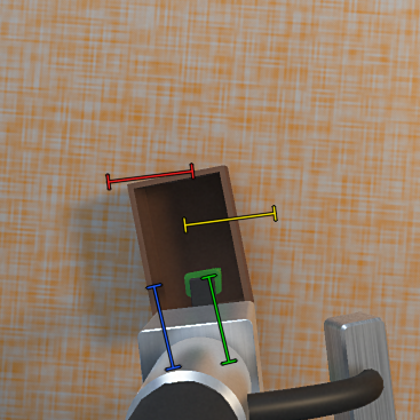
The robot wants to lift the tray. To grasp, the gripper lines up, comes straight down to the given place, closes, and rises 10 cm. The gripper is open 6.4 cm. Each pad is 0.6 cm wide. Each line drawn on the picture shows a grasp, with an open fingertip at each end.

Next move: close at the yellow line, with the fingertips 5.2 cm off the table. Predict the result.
The fingers miss it, and close on air.
